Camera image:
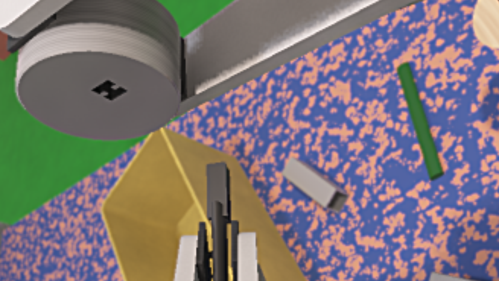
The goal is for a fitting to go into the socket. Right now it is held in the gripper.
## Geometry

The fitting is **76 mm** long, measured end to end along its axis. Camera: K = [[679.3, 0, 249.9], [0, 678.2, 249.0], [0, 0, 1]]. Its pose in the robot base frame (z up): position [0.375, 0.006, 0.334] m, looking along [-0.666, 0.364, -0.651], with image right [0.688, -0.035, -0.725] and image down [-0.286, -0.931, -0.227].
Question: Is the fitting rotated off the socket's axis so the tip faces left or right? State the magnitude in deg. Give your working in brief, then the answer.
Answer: Tip at (218, 167)
20 mm back along its center line: (220, 245)
If it were straight, that would be at (220, 246)
The difference has a component of 0.4 px left
At about 4.44 px/mm, that's 0.4 / 4.44 = 0.1 mm
Its back end leans asin(0.1 / 20) = 0° that way
Answer: 0 degrees

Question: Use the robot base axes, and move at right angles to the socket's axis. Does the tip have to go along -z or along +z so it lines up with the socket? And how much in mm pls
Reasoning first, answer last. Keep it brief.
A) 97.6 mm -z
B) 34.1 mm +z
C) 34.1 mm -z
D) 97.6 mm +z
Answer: Move right ≈ -23.3 mm, along [0.60, 0.01, -0.80]
Move to the far side ≈ -25.8 mm, along [-0.80, 0.00, -0.60]
z: -23.3 × -0.8 + -25.8 × -0.6 = 34.1 mm
Answer: B

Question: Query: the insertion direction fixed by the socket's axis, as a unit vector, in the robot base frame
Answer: [0.00, 1.00, 0.01]

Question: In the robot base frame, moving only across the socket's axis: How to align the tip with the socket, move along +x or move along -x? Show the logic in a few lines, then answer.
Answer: Move right ≈ -23.3 mm, along [0.60, 0.01, -0.80]
Move to the far side ≈ -25.8 mm, along [-0.80, 0.00, -0.60]
x: -23.3 × 0.6 + -25.8 × -0.8 = 6.7 mm
Answer: +x

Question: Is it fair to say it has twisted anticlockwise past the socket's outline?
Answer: No

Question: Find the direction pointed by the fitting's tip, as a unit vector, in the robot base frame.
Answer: [-0.02, 1.00, -0.01]

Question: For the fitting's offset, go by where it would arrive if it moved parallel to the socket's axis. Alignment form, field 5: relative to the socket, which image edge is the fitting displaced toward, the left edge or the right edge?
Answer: Right edge

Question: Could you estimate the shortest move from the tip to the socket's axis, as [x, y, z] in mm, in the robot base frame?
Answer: [6.6, -0.3, 34.1]

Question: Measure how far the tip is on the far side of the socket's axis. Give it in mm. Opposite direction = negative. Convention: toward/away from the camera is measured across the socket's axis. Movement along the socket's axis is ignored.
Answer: 25.8

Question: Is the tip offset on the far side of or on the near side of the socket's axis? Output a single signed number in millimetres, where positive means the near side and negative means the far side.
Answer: -25.8

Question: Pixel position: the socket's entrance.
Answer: (109, 90)

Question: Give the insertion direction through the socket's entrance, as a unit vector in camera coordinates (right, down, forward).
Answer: [-0.04, -0.93, 0.36]

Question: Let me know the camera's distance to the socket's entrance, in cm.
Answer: 14.1 cm

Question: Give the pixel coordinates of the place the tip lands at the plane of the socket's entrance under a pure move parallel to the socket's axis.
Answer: (217, 156)

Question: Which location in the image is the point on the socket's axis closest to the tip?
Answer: (109, 103)
